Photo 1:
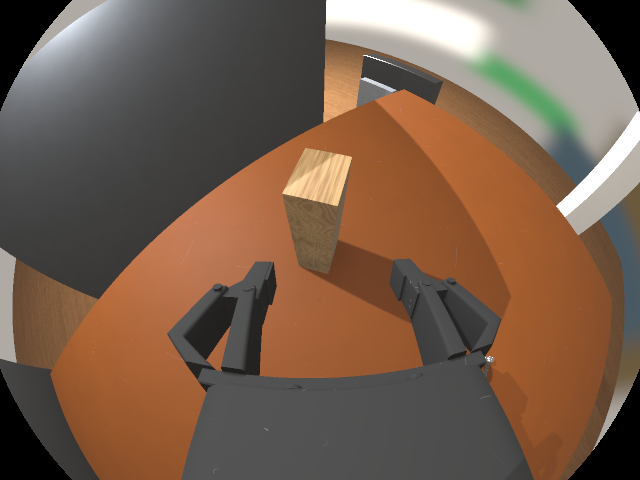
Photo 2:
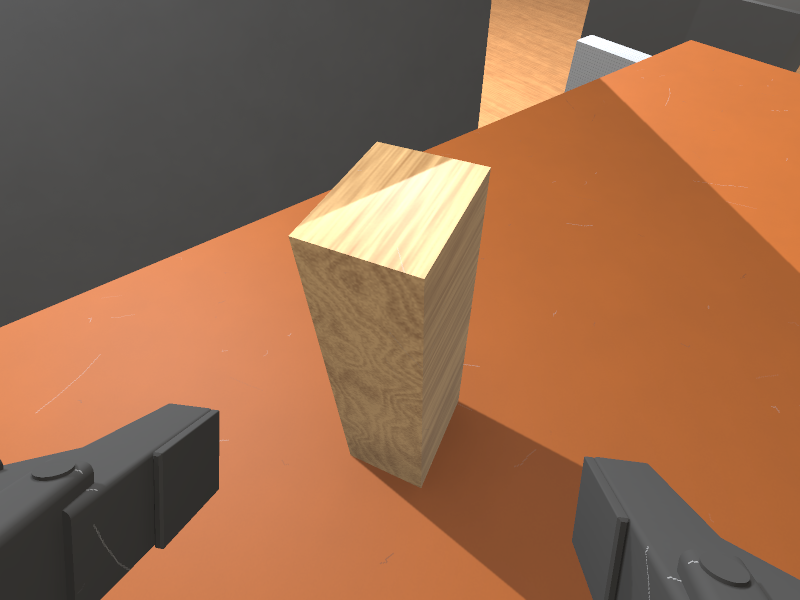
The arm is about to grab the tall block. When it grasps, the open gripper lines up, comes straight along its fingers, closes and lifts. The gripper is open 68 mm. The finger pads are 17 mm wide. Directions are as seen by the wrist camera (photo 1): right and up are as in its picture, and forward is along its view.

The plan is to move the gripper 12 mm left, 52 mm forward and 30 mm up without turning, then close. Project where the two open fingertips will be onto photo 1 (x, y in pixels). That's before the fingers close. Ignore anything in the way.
[273, 228] and [356, 227]

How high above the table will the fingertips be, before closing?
78 mm

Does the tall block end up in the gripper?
Yes.

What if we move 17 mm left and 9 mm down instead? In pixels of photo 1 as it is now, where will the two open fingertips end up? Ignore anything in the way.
[248, 288] and [363, 287]

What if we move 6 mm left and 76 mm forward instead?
[285, 261] and [358, 260]

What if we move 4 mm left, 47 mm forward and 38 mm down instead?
[284, 310] and [366, 308]

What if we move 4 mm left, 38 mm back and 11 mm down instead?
[248, 314] and [409, 309]
